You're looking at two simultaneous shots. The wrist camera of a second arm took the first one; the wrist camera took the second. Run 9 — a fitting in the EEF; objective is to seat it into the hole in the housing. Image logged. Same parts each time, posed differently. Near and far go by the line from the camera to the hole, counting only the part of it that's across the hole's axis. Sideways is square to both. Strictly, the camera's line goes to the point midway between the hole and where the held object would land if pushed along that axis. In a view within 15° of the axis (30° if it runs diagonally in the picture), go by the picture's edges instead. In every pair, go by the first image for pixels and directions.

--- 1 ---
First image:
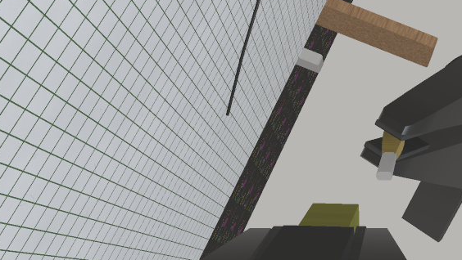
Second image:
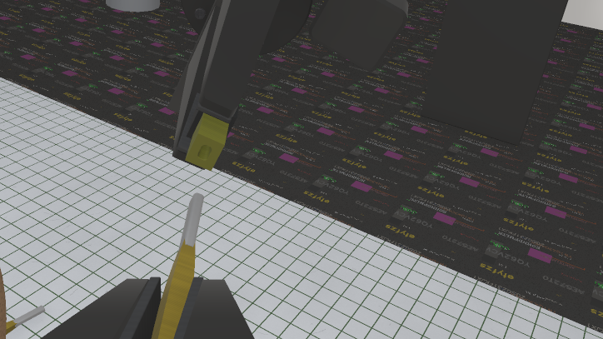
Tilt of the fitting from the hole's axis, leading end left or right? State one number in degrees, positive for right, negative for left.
2.1

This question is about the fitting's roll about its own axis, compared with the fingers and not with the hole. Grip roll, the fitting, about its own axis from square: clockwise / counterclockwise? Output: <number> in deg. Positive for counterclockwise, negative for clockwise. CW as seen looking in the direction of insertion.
-25.7

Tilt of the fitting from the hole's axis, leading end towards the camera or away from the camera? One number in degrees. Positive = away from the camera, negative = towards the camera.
0.7

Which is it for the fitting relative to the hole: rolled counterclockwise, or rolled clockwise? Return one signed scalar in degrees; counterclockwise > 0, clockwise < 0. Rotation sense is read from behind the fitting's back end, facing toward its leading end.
0.3

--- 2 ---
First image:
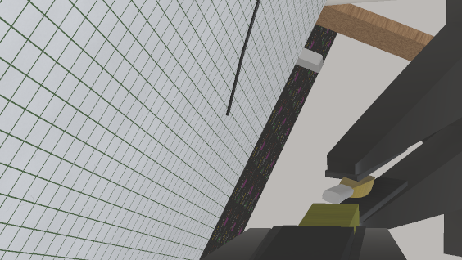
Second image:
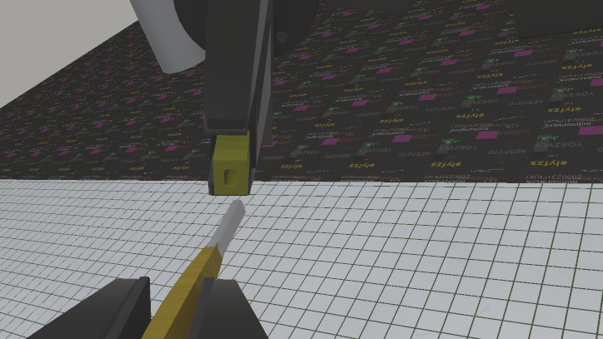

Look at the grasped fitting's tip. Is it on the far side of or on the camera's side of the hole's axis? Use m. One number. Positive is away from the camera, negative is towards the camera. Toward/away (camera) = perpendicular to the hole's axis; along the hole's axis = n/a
-0.0008

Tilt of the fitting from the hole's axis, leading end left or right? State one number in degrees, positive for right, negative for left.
-6.7

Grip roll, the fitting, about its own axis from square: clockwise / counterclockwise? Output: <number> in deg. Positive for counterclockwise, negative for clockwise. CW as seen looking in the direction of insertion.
17.4

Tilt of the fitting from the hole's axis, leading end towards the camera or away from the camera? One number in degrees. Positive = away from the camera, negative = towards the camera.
-13.1

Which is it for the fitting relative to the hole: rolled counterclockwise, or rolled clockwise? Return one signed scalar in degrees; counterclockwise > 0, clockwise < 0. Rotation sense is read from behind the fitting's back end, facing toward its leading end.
17.4

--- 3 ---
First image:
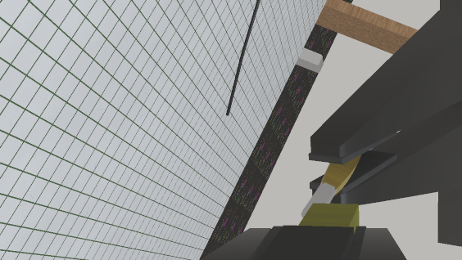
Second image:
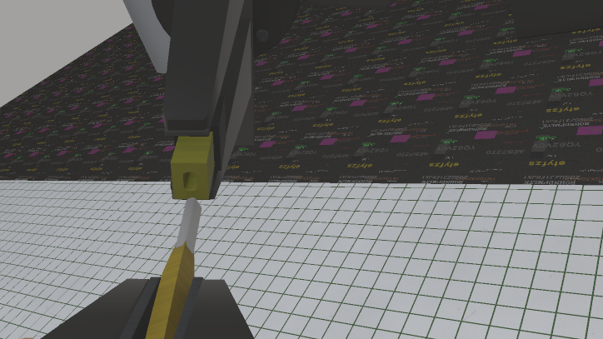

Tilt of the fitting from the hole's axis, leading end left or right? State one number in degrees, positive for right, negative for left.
0.0

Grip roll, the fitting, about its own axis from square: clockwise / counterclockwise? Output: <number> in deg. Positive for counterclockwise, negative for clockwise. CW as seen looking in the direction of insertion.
26.2

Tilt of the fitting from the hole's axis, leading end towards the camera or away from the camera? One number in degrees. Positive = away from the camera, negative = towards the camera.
0.0

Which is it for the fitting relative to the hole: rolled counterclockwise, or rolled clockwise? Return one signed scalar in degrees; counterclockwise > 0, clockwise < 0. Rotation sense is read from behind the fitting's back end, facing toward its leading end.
26.2

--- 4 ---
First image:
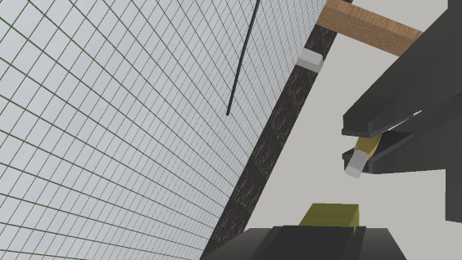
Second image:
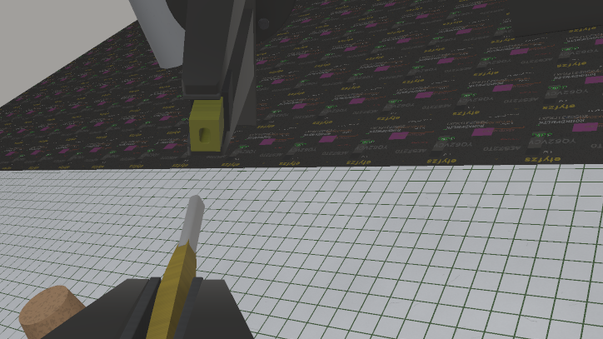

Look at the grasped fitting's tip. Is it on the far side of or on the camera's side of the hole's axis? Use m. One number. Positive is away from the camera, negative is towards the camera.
-0.0004

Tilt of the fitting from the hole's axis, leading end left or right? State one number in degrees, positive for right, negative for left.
0.9

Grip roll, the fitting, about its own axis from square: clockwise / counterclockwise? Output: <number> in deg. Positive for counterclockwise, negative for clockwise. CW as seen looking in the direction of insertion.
22.9

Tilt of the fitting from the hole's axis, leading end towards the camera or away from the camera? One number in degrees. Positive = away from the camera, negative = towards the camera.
-1.7

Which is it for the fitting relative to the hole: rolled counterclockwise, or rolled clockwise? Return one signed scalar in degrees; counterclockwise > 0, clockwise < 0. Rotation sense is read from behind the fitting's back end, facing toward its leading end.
22.9

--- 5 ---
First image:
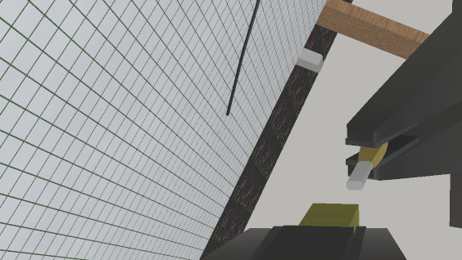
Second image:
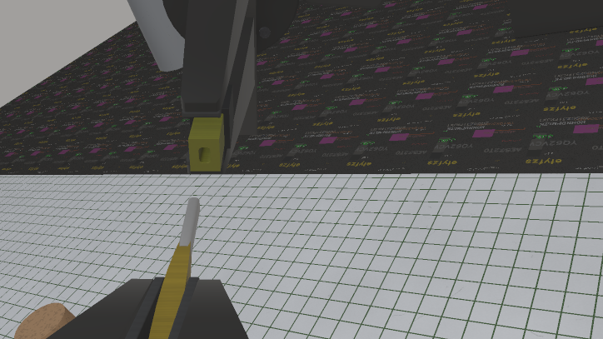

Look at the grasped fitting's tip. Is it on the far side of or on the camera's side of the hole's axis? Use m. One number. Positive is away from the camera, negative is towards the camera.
0.0000

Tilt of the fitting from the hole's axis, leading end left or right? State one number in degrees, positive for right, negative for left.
0.0

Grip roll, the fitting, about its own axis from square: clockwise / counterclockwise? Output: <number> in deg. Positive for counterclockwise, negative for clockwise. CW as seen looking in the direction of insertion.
0.0

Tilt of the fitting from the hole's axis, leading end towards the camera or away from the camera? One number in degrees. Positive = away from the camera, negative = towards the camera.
0.0

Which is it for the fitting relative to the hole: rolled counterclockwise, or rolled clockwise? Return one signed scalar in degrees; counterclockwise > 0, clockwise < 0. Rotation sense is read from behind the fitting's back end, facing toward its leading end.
0.0

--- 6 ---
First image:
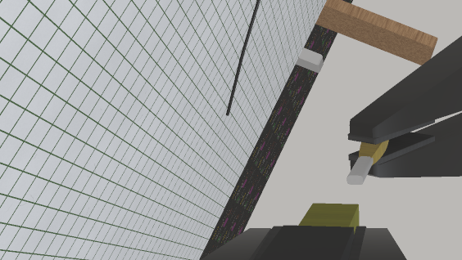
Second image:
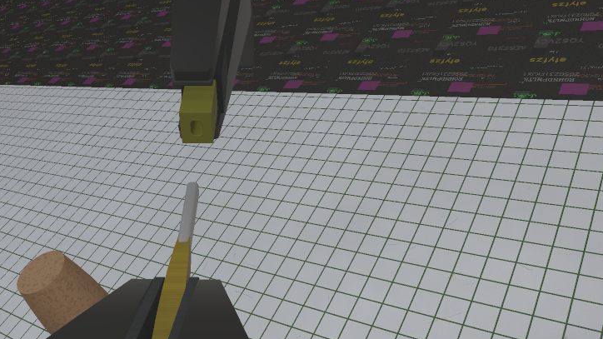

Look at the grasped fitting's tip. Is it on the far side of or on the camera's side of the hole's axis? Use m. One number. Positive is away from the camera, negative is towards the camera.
-0.0014

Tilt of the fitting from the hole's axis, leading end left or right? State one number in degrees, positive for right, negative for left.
-0.3

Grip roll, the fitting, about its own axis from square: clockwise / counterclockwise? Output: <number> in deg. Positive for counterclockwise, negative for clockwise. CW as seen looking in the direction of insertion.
0.0

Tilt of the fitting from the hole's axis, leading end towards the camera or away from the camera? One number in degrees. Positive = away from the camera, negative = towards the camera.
-0.1

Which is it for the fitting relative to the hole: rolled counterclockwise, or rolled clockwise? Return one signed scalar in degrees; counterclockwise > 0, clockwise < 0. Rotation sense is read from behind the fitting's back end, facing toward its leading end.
0.0
